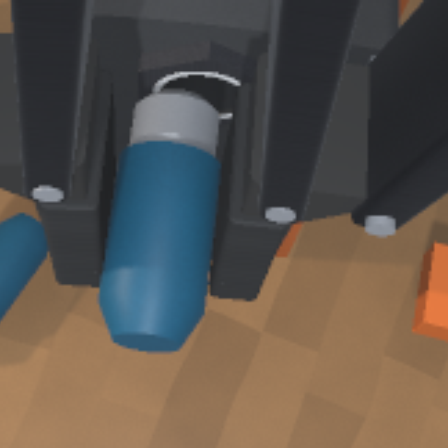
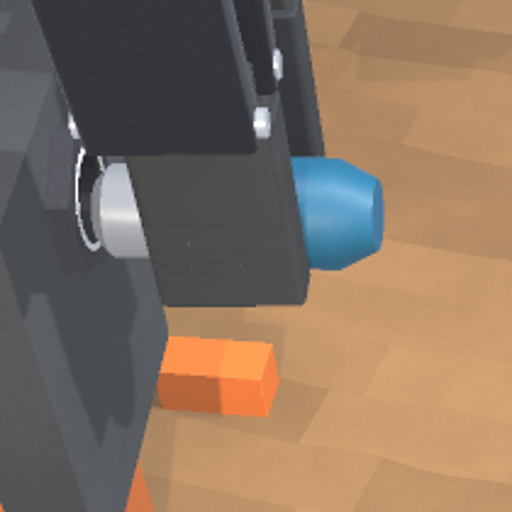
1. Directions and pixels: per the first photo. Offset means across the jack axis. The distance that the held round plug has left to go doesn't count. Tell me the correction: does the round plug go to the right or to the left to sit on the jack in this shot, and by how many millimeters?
To the right, 4.7 millimeters
